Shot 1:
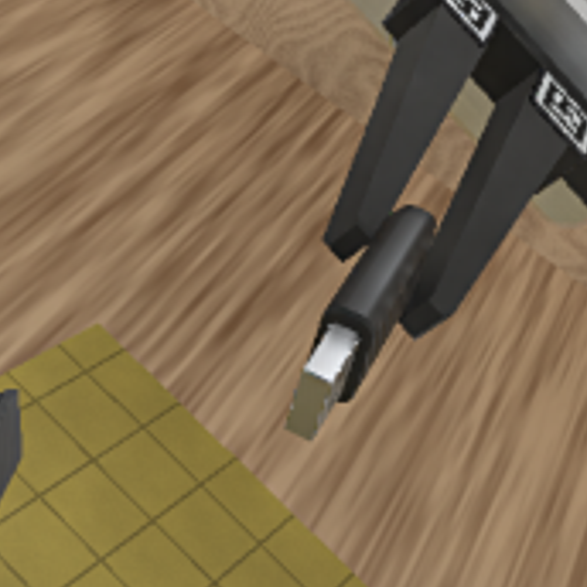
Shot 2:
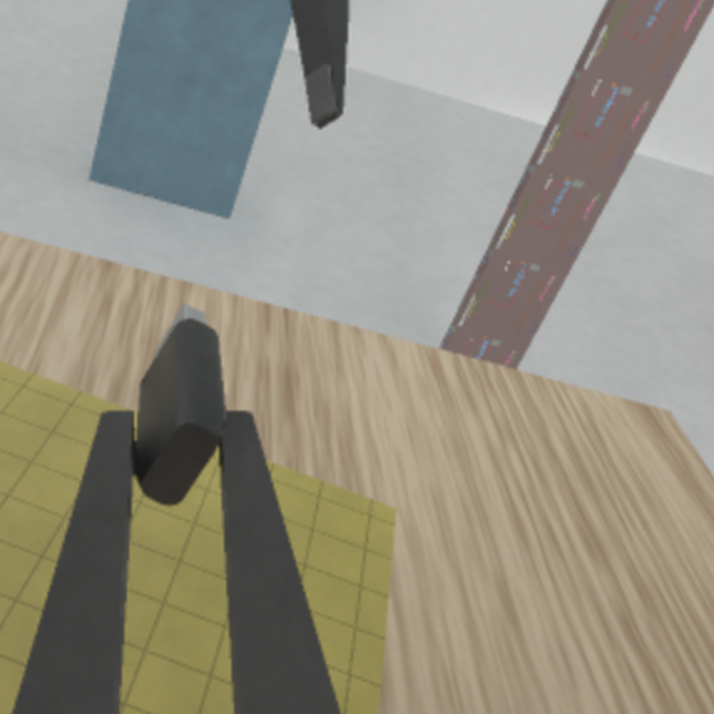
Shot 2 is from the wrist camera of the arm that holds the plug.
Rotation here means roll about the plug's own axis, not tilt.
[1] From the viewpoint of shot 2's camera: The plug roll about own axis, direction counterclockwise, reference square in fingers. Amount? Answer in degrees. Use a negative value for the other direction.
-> -29
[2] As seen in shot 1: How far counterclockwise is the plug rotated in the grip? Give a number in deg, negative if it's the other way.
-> 29
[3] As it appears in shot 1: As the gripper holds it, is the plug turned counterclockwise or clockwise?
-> counterclockwise
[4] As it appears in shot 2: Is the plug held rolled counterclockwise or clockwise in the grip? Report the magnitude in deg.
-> clockwise, 29°
